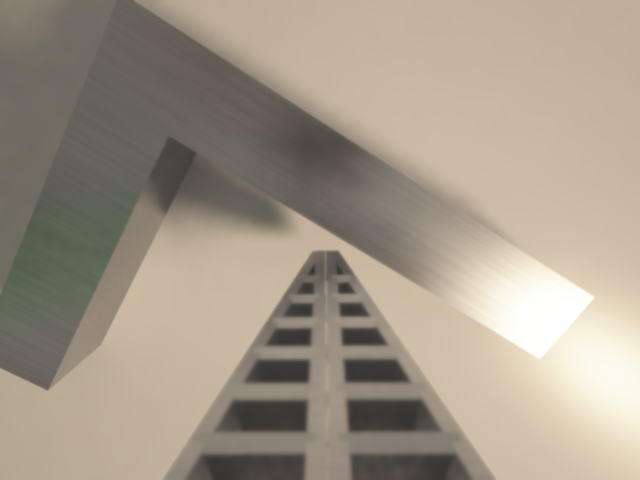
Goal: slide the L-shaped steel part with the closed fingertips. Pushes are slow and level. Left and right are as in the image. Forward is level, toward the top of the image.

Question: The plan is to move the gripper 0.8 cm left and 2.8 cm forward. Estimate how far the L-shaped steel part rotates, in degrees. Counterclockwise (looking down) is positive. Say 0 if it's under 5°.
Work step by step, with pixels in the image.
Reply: The push goes from (325, 263) to (298, 170).
In the image, it goes mostly up.
The center of mass is at (251, 212).
The push's line passes right of the center of mass.
Pushing up, right of the center of mass, turns it counterclockwise.
Answer: 12
